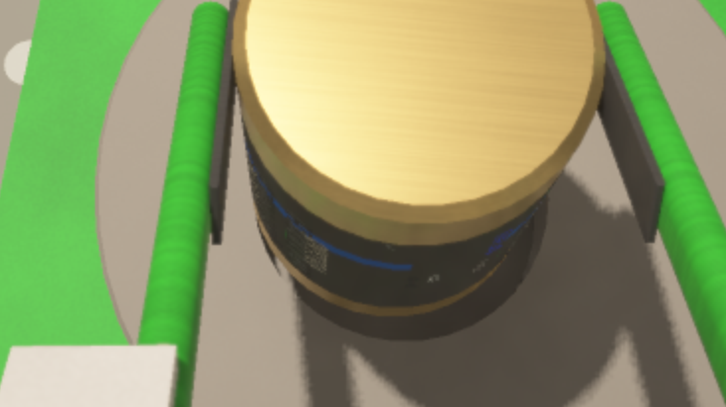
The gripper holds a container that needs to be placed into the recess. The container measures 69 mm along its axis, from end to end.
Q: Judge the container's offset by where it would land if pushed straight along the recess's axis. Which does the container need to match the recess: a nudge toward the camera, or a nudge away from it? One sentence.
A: It needs a nudge away from the camera.
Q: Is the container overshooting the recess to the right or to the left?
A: left
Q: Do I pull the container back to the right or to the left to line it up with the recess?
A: right
